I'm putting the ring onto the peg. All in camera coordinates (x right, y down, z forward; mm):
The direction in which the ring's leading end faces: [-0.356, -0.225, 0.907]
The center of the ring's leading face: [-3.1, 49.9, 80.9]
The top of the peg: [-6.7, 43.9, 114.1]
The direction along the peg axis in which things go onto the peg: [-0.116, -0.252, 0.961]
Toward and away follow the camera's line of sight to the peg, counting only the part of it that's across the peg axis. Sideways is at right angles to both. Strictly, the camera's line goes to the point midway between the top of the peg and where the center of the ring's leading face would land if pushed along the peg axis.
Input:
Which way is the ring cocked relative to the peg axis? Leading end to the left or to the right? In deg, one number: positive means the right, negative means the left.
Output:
-14
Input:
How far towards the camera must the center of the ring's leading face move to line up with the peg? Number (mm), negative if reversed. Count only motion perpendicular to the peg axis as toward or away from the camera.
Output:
-2.6
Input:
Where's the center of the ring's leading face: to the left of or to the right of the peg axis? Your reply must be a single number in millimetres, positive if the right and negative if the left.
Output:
-0.2
